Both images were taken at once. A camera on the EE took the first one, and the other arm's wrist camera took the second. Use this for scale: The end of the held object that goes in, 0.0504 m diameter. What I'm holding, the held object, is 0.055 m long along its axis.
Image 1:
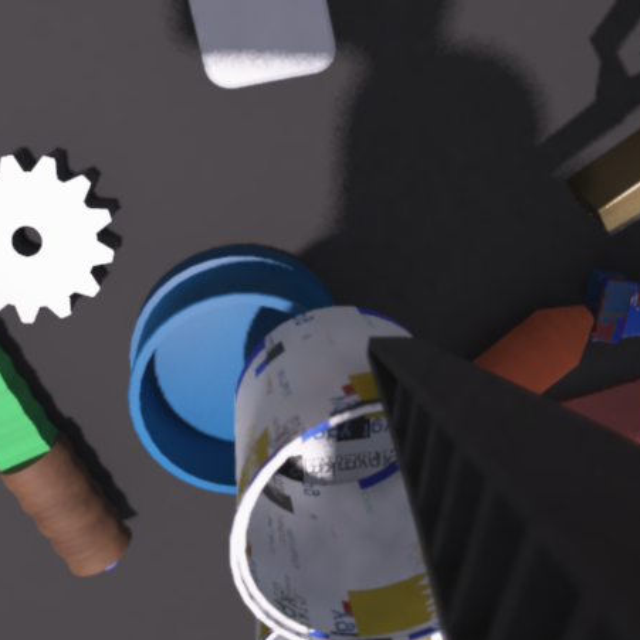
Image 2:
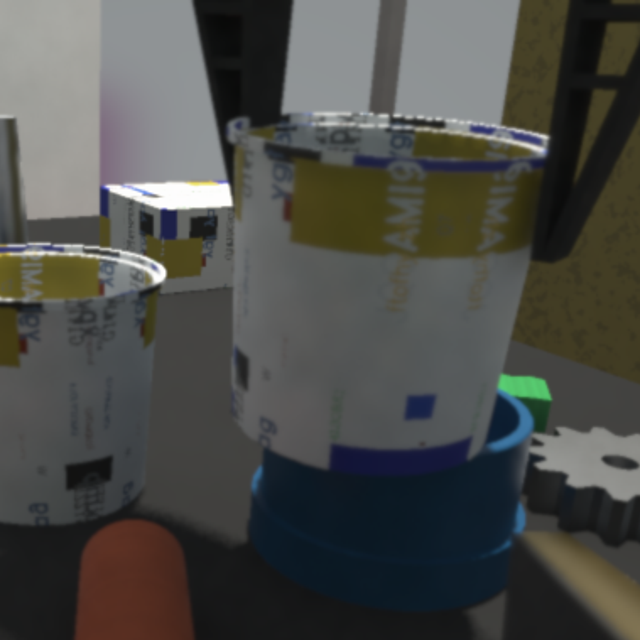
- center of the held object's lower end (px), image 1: (335, 402)
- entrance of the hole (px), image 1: (243, 402)
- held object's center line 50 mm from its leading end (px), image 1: (385, 525)
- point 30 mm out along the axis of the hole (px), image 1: (249, 470)
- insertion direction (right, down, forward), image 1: [-0.01, -0.50, 0.86]
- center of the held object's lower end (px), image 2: (356, 416)
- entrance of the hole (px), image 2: (397, 401)
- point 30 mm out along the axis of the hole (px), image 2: (414, 269)
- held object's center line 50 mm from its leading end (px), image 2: (388, 163)
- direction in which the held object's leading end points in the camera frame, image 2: [-0.04, 0.91, 0.41]
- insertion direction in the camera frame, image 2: [-0.04, 0.93, 0.37]
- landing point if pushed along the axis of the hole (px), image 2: (354, 432)
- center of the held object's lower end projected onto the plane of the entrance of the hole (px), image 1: (333, 395)
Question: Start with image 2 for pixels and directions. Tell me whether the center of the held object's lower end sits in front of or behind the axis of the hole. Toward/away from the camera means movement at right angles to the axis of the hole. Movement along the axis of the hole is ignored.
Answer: in front
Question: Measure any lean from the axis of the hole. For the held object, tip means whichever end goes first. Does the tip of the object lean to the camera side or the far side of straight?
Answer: It leans to the far side, by 2°.
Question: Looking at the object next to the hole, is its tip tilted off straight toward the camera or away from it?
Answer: Its tip is tilted off away from the camera.
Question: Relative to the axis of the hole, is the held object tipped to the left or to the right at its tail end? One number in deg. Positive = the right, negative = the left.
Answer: 1
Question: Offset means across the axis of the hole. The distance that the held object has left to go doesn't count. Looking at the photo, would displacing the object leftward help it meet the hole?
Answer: No
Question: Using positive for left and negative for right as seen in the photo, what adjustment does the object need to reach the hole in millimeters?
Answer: -8.1 mm
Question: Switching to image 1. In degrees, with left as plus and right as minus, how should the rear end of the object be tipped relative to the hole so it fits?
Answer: +2°
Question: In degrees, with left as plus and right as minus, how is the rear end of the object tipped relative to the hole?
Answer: -2°
